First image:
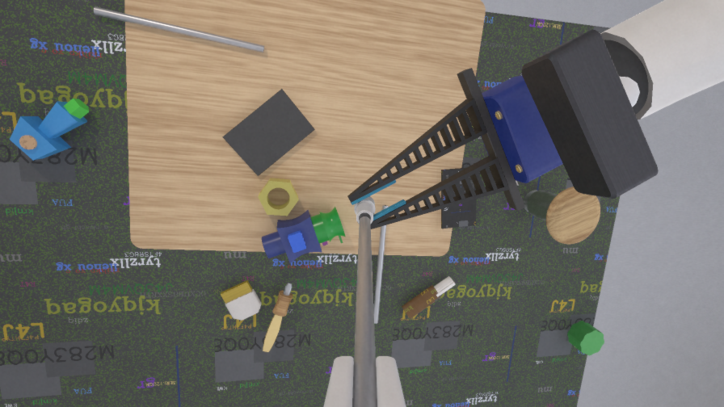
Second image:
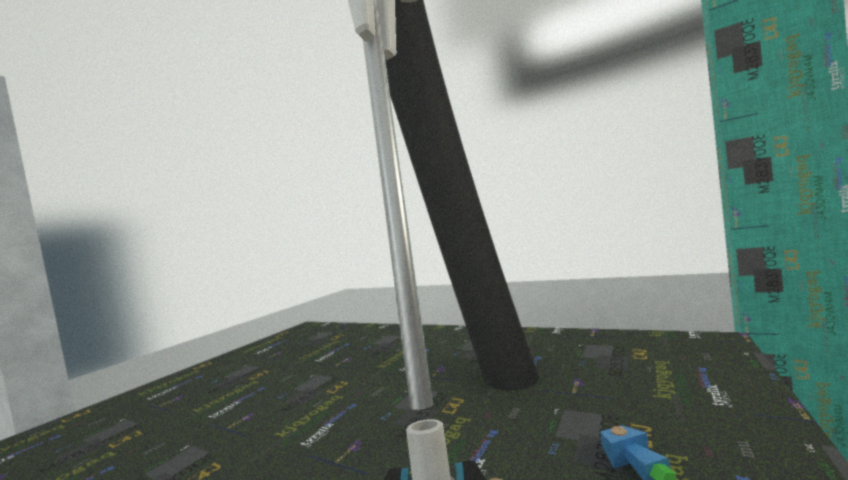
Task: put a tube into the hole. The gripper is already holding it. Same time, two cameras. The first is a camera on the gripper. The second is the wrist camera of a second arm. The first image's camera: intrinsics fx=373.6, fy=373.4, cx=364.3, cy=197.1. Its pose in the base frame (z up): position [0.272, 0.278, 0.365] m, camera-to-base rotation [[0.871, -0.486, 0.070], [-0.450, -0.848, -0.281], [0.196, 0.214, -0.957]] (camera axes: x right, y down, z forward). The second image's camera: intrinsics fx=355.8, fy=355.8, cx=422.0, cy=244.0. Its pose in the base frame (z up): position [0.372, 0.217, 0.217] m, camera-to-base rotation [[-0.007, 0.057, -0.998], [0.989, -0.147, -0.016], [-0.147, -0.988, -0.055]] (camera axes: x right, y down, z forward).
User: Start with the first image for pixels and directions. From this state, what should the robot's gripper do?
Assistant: It's lined up and straight, so slide it straight in.
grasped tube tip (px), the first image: (364, 221)
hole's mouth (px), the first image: (364, 218)
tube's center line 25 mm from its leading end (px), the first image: (364, 240)
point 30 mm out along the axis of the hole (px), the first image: (364, 240)
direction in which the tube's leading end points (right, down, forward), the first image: [0.00, -0.32, 0.95]
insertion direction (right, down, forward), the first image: [0.00, -0.32, 0.95]
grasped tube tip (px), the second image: (421, 405)
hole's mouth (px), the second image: (424, 425)
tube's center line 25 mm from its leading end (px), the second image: (409, 311)
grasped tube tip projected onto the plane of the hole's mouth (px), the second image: (424, 425)
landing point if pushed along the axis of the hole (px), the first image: (364, 218)
